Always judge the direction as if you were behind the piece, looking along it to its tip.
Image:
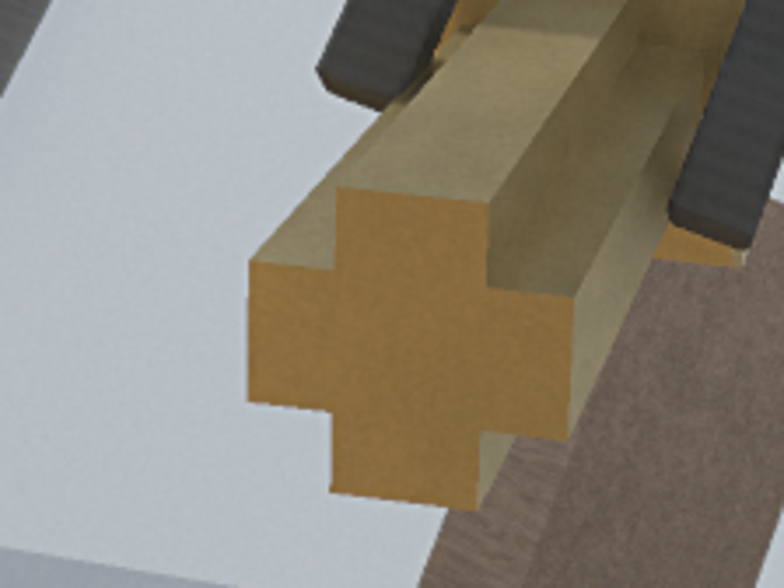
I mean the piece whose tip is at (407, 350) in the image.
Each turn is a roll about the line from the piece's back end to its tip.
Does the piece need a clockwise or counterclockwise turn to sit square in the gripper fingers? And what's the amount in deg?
Counterclockwise, 16 degrees

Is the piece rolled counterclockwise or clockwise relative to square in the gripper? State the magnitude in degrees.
Clockwise, 16 degrees
